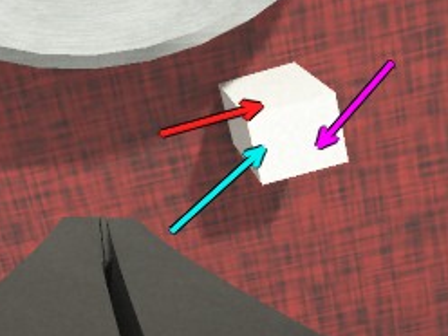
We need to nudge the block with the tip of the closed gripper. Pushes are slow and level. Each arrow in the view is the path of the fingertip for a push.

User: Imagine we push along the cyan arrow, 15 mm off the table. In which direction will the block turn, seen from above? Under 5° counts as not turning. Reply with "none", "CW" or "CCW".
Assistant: CCW
